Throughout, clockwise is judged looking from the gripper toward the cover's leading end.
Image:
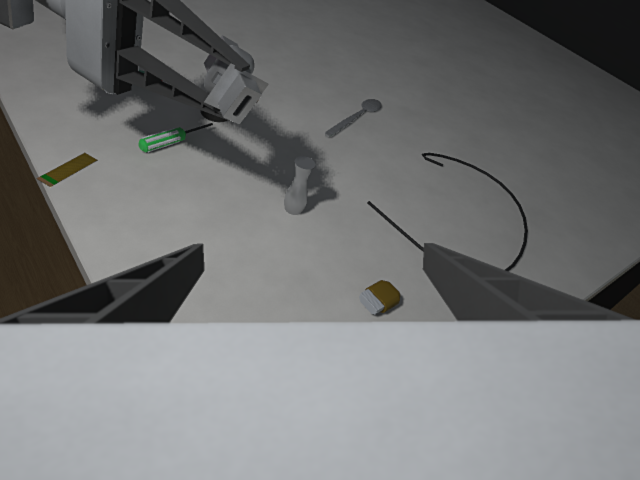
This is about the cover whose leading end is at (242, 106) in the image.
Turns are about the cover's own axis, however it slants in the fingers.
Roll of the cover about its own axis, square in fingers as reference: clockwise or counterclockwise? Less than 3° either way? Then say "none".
counterclockwise

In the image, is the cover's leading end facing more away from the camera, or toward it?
toward

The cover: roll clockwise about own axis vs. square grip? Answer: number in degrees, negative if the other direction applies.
-21
